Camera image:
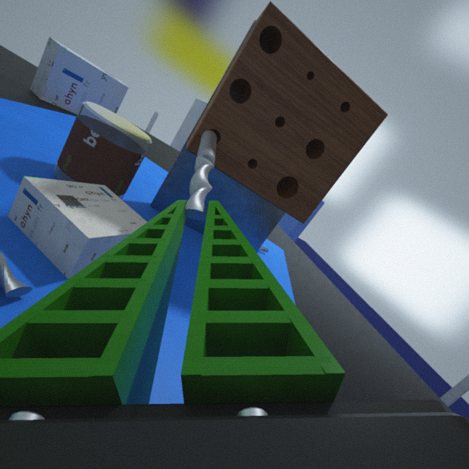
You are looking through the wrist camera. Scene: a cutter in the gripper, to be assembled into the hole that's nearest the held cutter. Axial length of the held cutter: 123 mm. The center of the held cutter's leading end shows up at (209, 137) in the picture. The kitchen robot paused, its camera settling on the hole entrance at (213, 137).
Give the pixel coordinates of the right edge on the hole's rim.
(220, 137)
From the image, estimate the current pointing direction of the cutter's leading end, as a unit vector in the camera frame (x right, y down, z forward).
[-0.03, -0.58, 0.81]
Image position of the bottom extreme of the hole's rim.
(213, 145)
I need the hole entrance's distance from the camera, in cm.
24.9 cm
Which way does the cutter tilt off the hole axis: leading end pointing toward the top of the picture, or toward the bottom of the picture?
up
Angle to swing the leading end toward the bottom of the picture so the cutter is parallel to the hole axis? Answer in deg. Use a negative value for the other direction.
11.2
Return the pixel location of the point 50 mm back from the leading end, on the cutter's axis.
(205, 159)
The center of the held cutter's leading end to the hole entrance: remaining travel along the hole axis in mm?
Can't tell exactly from nearly end-on: about 0 to 21 mm. A side view would help.
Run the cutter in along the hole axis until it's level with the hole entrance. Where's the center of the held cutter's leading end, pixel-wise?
(208, 137)
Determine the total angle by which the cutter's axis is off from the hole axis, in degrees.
13.2°
